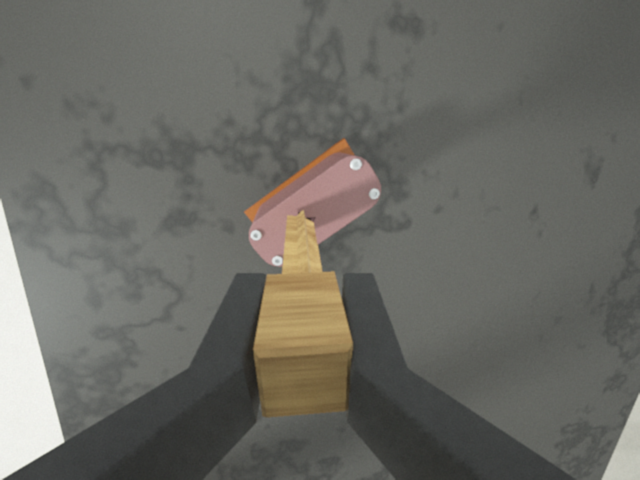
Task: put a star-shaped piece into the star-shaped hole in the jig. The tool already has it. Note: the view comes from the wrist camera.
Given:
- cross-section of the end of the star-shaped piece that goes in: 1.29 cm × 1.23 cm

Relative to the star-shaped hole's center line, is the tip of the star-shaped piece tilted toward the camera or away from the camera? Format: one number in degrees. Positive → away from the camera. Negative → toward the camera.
-3
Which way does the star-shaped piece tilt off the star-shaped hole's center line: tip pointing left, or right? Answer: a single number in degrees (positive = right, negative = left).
2
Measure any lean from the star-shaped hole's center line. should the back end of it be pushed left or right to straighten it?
right
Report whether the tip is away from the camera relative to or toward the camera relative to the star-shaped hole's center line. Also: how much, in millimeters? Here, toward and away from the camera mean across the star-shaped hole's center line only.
toward, 2.7 mm
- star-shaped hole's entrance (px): [303, 225]
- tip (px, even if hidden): [299, 222]
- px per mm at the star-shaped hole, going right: 2.1
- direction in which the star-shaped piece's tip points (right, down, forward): [-0.08, -0.40, 0.92]
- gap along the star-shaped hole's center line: 3.0 mm
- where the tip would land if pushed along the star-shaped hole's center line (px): [299, 220]
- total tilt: 4 deg
